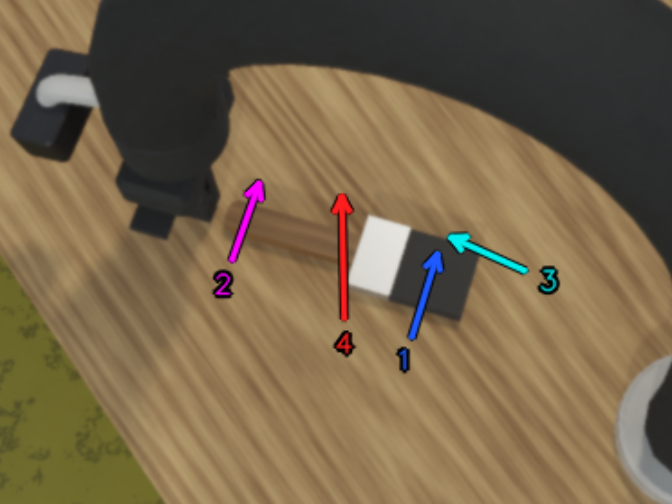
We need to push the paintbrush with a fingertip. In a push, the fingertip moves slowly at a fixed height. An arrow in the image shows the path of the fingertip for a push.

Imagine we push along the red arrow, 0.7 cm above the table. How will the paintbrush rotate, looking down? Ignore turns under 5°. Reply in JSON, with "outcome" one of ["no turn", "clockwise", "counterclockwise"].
{"outcome": "clockwise"}
